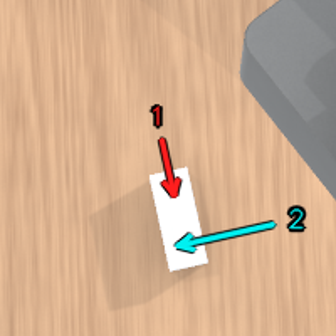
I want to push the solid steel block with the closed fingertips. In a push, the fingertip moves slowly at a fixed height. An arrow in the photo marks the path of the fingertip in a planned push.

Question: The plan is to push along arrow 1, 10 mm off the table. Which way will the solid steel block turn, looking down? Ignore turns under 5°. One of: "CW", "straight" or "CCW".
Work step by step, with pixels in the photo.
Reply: The push goes from (162, 140) to (173, 194).
In the photo, it goes mostly down.
The center of mass is at (179, 219).
The push's line passes through the center of mass.
Pushing down, through the center of mass, slides it with almost no turn.
Answer: straight
